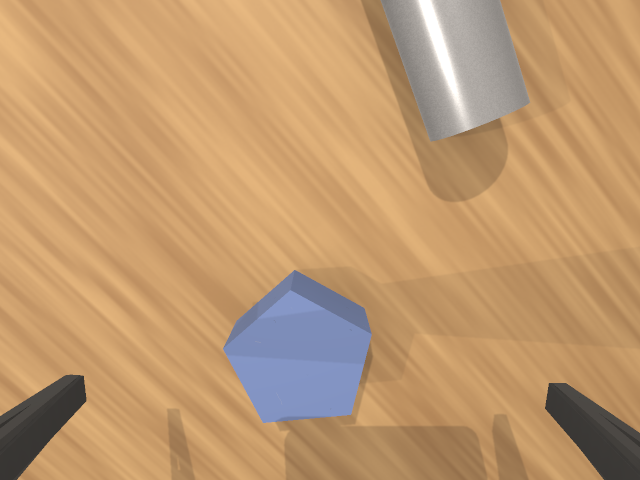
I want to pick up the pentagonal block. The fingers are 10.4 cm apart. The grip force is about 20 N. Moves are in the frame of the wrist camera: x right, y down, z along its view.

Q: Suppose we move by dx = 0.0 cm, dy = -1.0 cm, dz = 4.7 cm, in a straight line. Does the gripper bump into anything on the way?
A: Yes.

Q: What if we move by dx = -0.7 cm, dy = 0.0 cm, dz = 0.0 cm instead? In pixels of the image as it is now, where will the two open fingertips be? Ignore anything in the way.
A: [56, 387] and [517, 395]

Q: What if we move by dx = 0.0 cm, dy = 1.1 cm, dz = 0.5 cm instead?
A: [97, 428] and [535, 435]

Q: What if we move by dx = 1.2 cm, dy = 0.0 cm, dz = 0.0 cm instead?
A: [137, 387] and [597, 395]

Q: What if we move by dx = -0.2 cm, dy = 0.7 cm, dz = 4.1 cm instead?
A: [153, 363] and [471, 369]
